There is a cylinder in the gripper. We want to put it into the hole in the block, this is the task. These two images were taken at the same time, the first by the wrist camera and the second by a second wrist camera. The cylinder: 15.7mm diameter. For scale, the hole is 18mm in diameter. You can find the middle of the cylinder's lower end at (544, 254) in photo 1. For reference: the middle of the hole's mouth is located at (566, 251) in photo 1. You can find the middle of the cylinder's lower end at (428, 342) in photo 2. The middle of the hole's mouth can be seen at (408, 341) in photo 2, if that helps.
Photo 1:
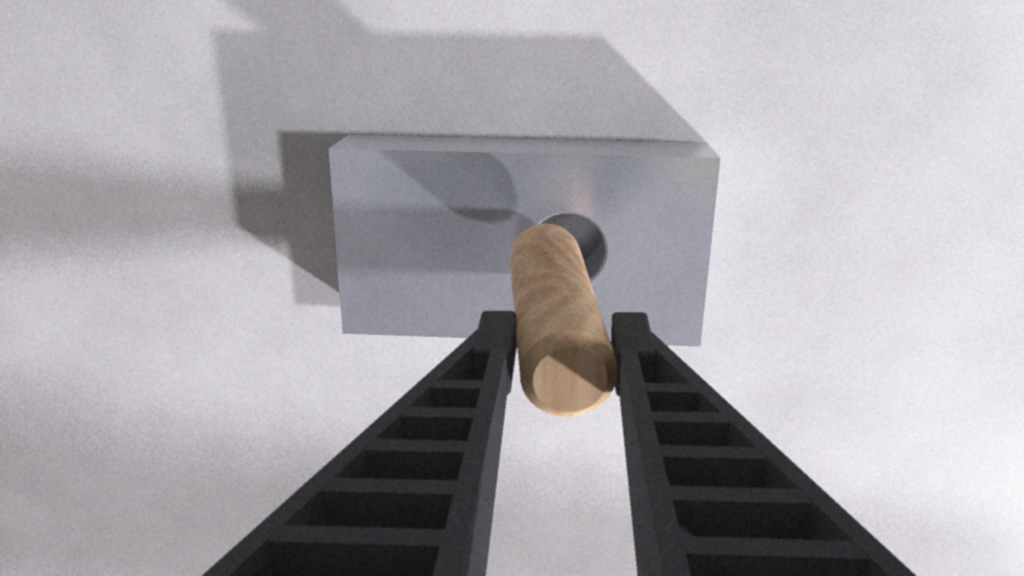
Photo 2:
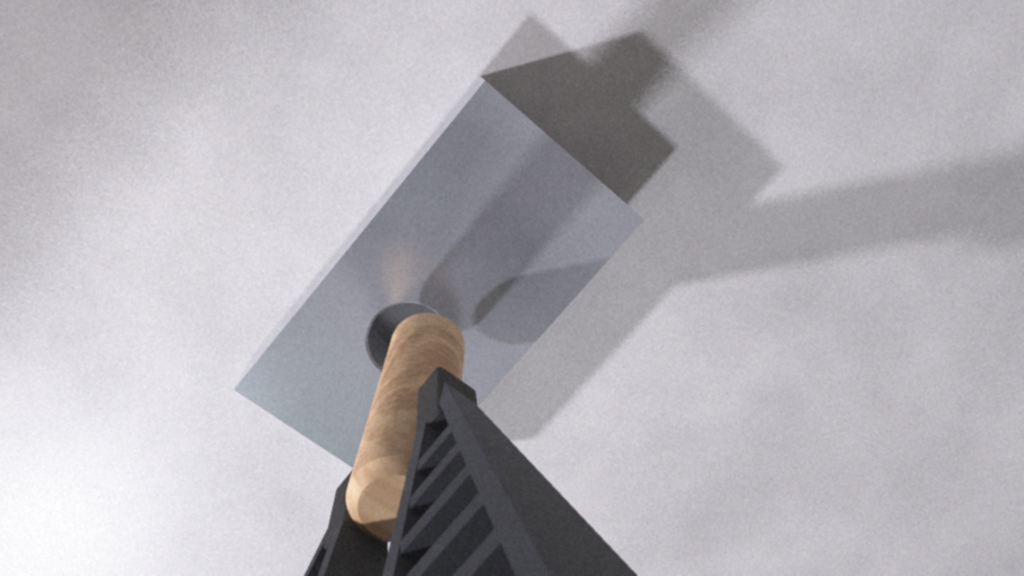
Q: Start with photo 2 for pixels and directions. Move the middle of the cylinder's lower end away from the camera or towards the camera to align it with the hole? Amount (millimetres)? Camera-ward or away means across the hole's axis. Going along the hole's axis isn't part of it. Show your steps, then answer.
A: Photo 2: tip at (428, 342), hole at (408, 341)
Photo 1: tip at (544, 254), hole at (566, 251)
Let g be the gap along the axis, d the offset away from photo 2's camera, and s the offset to the right in photo 2
s ≈ 4.5 mm
In photo 2 it looks 0.0 mm out along the axis: 0.37 g + 0.93 d - 0.03 s = 0.0
In photo 1 it looks 0.7 mm out along the axis: 0.31 g - 0.54 d - 0.78 s = 0.7
Solving: g = 8.2 mm, d = -3.1 mm
So: 3.1 mm away

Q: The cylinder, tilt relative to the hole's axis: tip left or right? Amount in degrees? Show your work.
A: Tip at (428, 342)
50 mm back along its center line: (402, 478)
If it were straight, that would be at (429, 461)
The difference has a component of 25.5 px left
At about 6.47 px/mm, that's 25.5 / 6.47 = 3.9 mm
Its tail end leans asin(3.9 / 50) = 4° that way, so its tip points right
So: 4 deg right

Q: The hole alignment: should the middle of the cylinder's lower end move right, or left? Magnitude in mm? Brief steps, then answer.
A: Tip at (428, 342), hole at (408, 341)
Gap along the axis ≈ 8.1 mm
Pushed straight in, it lands at (428, 329)
Its miss has a component of 20.2 px right
Scale that way ≈ 4.48 px/mm
Offset = 20.2 / 4.48 = 4.5 mm
So: 4.5 mm left

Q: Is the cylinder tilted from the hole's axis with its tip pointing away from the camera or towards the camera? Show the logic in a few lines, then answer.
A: Tip at (428, 342)
50 mm back along its center line: (402, 478)
If it were straight, that would be at (429, 461)
The difference has a component of 18.0 px away from the camera
At about 5.67 px/mm, that's 18.0 / 5.67 = 3.2 mm
Its tail end leans asin(3.2 / 50) = 4° that way, so its tip points towards the camera
So: towards

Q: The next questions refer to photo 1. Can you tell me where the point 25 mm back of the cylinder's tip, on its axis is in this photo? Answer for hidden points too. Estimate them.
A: (553, 298)

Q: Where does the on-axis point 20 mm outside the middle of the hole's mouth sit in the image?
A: (566, 281)

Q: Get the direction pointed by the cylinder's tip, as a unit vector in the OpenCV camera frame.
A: [-0.04, -0.39, 0.92]

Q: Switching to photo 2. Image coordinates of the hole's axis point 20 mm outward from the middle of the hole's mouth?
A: (405, 378)

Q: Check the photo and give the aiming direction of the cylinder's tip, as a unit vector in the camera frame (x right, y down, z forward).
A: [-0.02, -0.36, 0.93]

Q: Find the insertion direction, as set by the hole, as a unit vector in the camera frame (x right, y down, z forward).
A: [-0.10, -0.31, 0.95]

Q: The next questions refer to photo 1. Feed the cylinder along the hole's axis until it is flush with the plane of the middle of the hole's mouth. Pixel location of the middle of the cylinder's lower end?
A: (545, 243)

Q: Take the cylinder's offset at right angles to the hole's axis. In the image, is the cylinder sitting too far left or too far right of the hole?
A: Left
